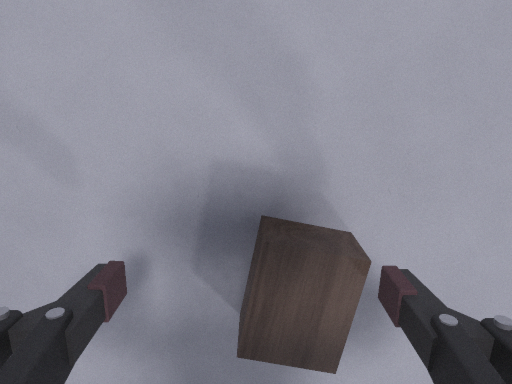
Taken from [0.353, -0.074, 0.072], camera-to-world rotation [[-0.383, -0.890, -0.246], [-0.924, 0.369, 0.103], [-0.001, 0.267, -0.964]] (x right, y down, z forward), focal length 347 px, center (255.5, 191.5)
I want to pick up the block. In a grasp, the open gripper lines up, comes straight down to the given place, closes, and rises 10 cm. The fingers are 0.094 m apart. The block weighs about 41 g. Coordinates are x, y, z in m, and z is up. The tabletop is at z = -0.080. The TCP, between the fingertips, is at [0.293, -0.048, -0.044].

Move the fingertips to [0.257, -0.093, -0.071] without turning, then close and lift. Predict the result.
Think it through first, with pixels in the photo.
Open fingertips: [270, 278] and [475, 281]
Their height above the table: 0.009 m
Way in: a finger hits the block at [259, 317].
Answer: A finger hits the block on the way in.
